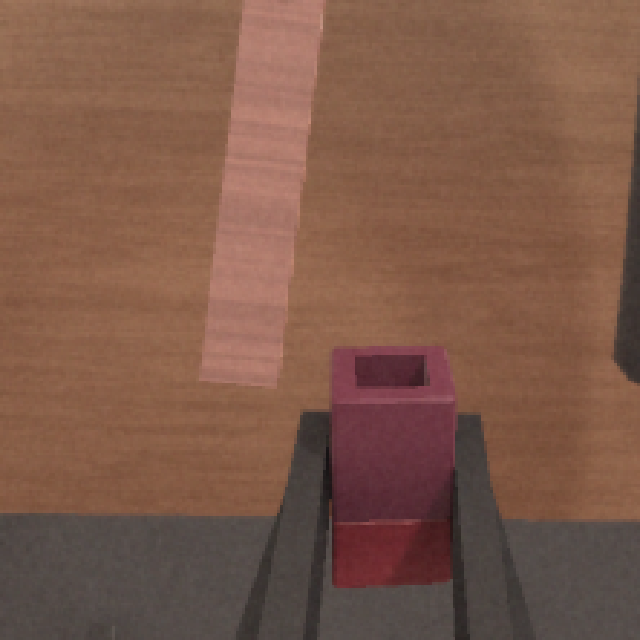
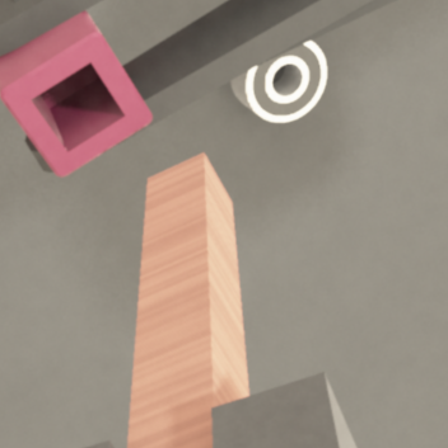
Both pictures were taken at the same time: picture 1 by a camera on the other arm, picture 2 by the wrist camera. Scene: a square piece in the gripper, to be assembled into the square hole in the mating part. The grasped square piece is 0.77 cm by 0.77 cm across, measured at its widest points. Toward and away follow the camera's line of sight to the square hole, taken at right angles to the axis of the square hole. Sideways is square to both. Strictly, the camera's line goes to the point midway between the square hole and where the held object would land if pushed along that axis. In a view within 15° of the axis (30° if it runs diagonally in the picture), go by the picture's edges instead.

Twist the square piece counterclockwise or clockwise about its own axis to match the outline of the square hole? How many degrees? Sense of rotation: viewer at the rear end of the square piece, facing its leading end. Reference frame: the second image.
Counterclockwise, 1°
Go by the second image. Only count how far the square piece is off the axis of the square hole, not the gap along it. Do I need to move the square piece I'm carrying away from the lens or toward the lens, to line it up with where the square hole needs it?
I need to move it toward the lens.
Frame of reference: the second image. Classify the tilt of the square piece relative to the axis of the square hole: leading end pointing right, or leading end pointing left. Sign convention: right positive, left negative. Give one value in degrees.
+14
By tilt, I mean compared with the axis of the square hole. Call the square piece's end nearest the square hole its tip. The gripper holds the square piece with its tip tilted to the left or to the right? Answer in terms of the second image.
The tip is tilted to the right.
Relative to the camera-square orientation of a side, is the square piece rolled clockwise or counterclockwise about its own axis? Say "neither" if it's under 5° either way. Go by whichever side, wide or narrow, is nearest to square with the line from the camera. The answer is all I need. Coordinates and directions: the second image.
Counterclockwise
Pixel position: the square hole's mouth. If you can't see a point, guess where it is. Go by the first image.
[391, 370]
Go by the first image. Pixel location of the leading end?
[241, 375]
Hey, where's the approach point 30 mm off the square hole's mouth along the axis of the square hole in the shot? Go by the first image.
[395, 108]
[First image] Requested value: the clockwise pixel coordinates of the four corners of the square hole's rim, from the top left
[354, 355], [424, 354], [430, 386], [355, 388]
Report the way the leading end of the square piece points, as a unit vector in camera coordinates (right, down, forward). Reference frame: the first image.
[-0.13, 0.99, 0.07]
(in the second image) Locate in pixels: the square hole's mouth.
[79, 108]
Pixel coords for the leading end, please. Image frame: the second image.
[190, 190]
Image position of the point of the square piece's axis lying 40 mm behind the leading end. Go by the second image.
[192, 405]
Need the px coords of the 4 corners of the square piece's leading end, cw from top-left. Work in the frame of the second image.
[147, 178], [204, 152], [232, 202], [176, 227]
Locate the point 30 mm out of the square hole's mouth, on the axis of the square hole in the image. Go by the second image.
[139, 231]
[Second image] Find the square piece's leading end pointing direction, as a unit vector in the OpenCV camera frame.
[-0.01, -0.46, 0.89]
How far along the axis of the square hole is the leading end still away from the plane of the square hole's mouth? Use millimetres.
3 mm
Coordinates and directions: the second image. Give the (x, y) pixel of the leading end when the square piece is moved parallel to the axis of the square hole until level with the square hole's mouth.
[184, 181]
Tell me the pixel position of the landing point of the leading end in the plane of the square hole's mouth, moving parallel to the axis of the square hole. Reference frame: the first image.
[241, 398]
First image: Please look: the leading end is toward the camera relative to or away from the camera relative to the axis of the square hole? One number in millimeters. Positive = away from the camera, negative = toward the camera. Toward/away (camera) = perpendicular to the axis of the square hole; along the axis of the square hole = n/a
-6
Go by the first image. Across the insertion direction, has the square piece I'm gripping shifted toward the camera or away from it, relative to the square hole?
It has shifted toward the camera.
